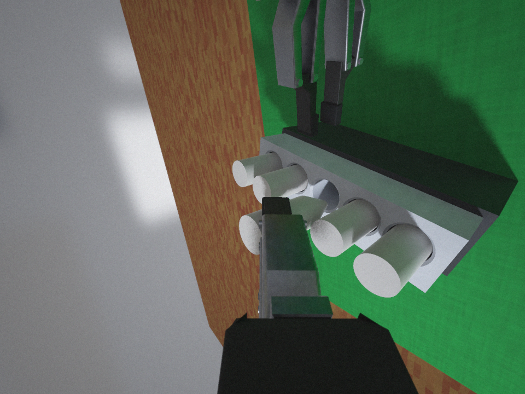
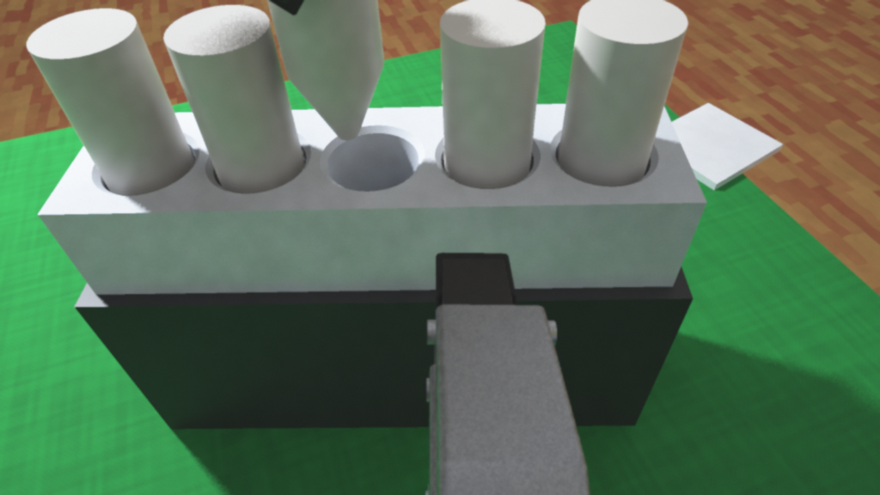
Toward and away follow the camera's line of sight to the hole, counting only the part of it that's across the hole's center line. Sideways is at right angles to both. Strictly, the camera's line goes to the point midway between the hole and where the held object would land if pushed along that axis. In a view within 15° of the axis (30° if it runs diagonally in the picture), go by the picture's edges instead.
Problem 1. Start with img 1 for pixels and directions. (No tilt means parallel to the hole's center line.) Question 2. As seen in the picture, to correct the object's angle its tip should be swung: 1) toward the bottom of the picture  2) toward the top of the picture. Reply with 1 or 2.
2
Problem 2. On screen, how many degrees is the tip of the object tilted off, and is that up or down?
2.1°, down
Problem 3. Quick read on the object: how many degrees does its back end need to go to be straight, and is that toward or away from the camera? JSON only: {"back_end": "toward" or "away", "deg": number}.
{"back_end": "away", "deg": 2.3}
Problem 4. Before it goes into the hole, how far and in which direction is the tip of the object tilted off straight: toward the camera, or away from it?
2.3° away from the camera
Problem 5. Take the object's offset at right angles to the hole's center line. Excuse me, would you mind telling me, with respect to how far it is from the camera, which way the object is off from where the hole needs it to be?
Too near the camera
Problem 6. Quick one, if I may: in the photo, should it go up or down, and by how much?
Up, 7.1 mm
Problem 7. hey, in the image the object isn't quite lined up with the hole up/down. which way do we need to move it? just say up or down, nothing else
up
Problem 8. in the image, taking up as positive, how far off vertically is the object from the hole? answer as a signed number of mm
-7.1 mm
